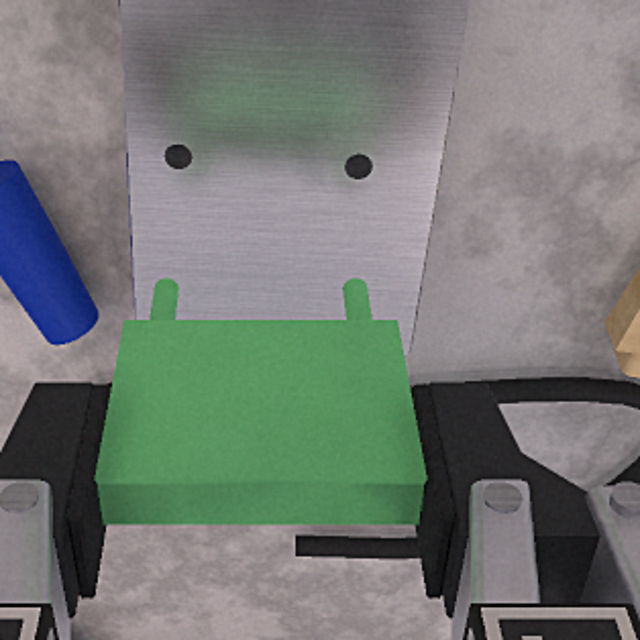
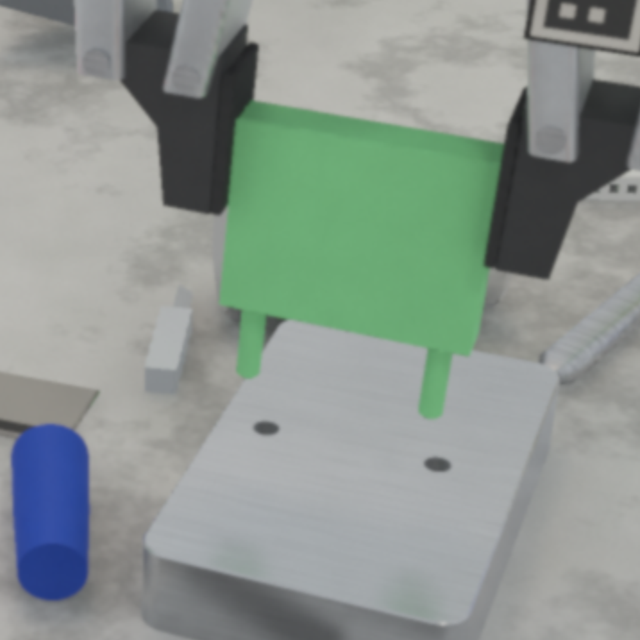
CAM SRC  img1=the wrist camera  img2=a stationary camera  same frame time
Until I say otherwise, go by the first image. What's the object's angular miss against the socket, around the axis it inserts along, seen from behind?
2 degrees counterclockwise

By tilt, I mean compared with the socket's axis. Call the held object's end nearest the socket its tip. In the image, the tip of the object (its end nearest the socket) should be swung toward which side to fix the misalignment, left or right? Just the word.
right

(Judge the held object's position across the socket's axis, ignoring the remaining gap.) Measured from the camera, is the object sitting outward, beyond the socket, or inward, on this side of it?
Outward
